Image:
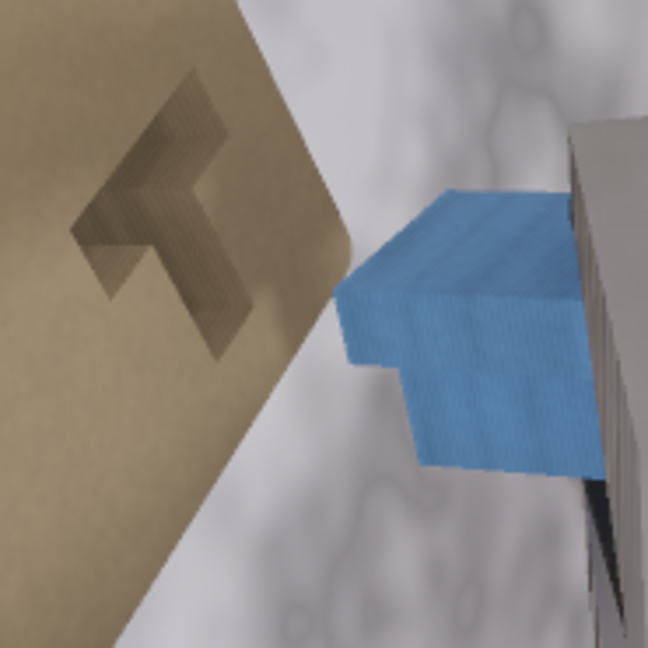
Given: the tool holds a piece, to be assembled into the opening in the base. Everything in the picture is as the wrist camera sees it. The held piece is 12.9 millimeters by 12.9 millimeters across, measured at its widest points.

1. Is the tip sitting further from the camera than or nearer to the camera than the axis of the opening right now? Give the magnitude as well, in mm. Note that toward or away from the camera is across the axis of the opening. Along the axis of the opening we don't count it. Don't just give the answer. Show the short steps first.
Tip at (414, 344), opening at (186, 242)
Gap along the axis ≈ 7.7 mm
Pushed straight in, it lands at (298, 342)
Its miss has a component of 113.2 px further from the camera
Scale that way ≈ 10.81 px/mm
Offset = 113.2 / 10.81 = 10.5 mm
Final answer: 10.5 mm further
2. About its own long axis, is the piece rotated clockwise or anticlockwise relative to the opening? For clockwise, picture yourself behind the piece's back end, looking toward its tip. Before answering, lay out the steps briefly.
Across its tip, its midline runs from (391, 237) to (436, 446)
Matched to the opening, that would run from (376, 256) to (450, 427)
So it's rolled about 16° clockwise
Final answer: clockwise
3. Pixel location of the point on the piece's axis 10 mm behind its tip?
(576, 352)
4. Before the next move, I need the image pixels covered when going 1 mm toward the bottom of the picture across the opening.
18.9
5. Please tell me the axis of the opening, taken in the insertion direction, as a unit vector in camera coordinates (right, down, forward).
[-0.87, 0.03, 0.49]
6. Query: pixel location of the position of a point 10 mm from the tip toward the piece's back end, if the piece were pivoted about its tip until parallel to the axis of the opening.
(574, 346)
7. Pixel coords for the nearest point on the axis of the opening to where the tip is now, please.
(306, 240)
